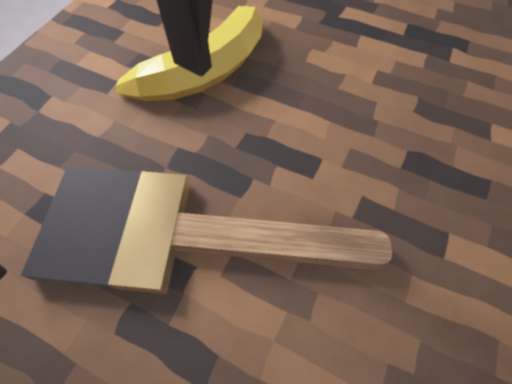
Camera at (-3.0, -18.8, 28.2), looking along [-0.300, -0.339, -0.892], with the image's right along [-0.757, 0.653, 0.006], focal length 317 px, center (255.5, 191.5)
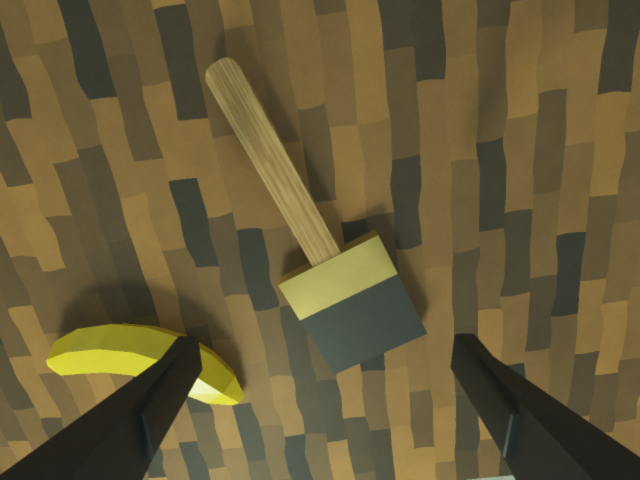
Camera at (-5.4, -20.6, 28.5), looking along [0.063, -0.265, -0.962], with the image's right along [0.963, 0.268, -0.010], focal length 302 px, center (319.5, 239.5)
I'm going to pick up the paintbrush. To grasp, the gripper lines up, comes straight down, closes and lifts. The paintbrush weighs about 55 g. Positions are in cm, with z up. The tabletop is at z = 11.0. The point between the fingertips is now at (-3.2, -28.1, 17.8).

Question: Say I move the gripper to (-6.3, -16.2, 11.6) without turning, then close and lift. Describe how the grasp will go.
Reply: A finger hits the paintbrush on the way in.

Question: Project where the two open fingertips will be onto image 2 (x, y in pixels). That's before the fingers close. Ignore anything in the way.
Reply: (227, 64) and (435, 59)

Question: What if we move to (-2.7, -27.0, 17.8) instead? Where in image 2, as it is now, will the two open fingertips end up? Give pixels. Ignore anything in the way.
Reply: (217, 333) and (474, 331)

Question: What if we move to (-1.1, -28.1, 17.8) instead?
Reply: (251, 366) and (500, 364)

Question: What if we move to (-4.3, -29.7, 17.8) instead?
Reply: (168, 379) and (411, 377)
